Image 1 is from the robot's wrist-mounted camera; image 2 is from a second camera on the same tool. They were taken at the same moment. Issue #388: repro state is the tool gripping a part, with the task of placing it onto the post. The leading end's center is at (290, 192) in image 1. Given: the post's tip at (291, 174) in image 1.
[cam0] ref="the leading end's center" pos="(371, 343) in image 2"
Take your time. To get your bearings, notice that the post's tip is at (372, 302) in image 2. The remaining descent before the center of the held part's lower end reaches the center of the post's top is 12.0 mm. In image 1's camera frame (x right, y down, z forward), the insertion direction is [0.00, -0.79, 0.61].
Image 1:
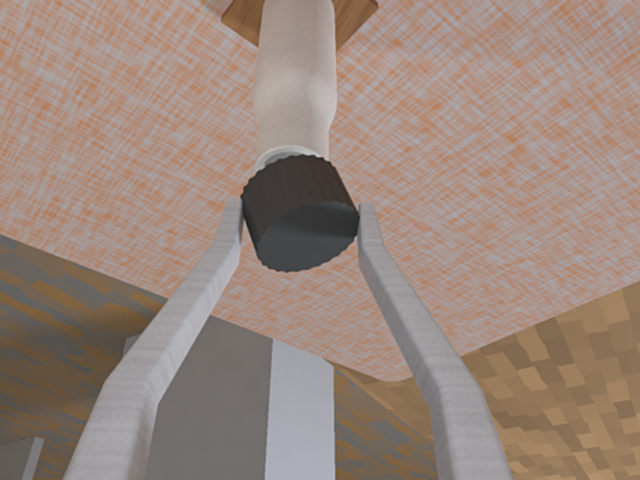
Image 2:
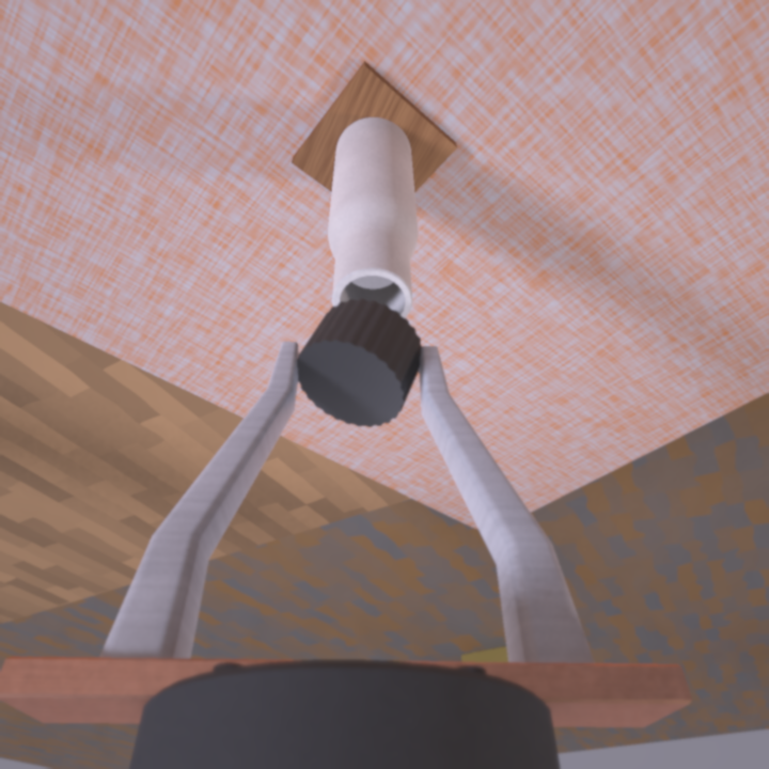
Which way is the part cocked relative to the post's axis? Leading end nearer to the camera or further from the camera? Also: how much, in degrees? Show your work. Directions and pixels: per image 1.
Leading end at (290, 192)
10 mm back along its center line: (301, 218)
If it were straight, that would be at (288, 219)
The difference has a component of 0.2 px further from the camera
At about 2.35 px/mm, that's 0.2 / 2.35 = 0.1 mm
Its tail end leans asin(0.1 / 10) = 1° that way, so its leading end points nearer to the camera
So: Nearer, 1°
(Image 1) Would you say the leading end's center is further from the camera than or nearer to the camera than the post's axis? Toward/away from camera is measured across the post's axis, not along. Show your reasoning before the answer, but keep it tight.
Image 1: leading end at (290, 192), post at (291, 174)
Image 2: leading end at (371, 343), post at (372, 302)
Let g be the gap along the axis, d the offset away from image 1's camera, and s the offset to the right in image 1
s ≈ -0.2 mm
In image 1 it looks 5.3 mm out along the axis: 0.71 g + 0.7 d = 5.3
In image 2 it looks 11.1 mm out along the axis: 0.63 g - 0.78 d - 0.04 s = 11.1
Solving: g = 12.0 mm, d = -4.6 mm
So: Nearer
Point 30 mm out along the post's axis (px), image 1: (288, 253)
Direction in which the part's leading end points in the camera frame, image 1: [-0.33, -0.76, 0.55]
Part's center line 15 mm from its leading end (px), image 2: (351, 380)
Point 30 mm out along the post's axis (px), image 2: (371, 380)
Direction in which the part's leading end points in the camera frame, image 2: [0.33, -0.67, 0.67]
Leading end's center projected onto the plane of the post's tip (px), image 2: (371, 315)
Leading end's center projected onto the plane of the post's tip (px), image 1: (291, 163)
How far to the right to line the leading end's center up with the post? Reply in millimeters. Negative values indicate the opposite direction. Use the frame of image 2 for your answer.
0.1
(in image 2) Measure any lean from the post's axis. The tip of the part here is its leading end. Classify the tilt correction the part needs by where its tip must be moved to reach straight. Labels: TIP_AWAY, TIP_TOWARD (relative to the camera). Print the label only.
TIP_TOWARD
